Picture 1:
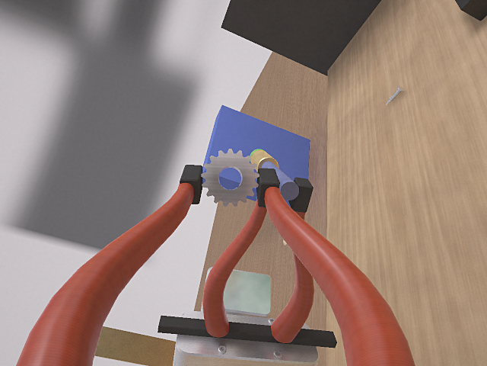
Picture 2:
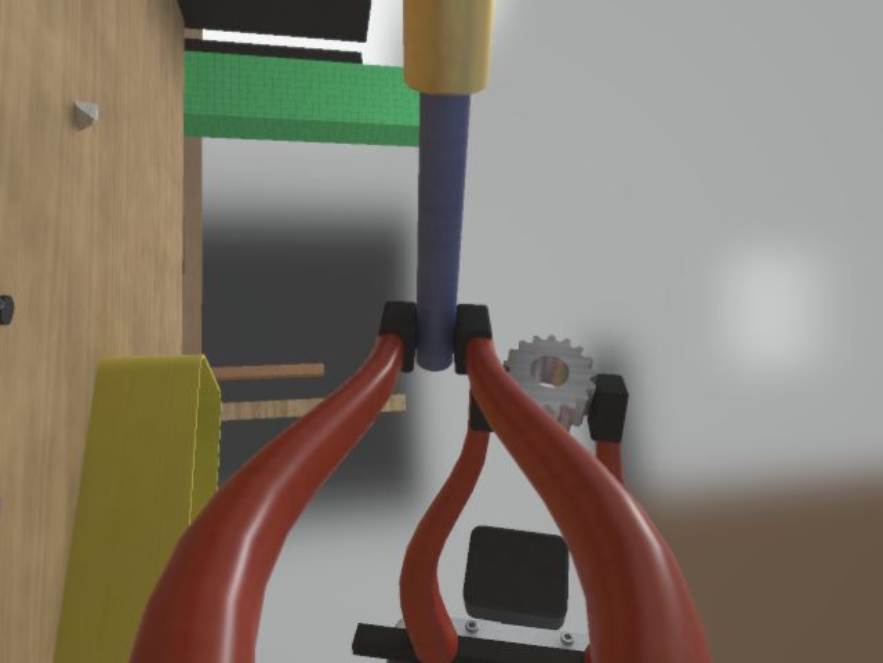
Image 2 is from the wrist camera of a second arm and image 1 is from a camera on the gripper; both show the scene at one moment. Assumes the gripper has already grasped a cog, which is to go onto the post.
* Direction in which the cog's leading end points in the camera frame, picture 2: [-0.04, -0.64, -0.77]
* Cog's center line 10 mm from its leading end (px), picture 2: (545, 392)
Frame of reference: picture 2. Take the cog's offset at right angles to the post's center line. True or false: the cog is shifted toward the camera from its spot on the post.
False
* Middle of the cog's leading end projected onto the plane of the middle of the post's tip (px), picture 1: (229, 176)
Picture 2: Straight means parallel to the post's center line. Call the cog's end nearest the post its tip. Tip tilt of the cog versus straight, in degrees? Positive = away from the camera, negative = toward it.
-13°
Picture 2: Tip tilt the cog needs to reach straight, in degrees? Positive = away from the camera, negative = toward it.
+13°
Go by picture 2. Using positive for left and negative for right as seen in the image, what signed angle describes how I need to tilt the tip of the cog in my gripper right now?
-3°
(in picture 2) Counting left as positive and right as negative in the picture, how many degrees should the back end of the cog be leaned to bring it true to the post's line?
3°
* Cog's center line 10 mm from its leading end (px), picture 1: (230, 178)
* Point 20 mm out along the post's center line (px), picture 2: (432, 414)
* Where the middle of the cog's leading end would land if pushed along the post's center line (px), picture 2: (552, 356)
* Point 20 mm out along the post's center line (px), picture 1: (300, 202)
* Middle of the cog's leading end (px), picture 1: (230, 178)
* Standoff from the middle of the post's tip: 5.2 mm
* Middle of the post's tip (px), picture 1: (289, 191)
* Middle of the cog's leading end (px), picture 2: (549, 371)
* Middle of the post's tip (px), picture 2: (434, 358)
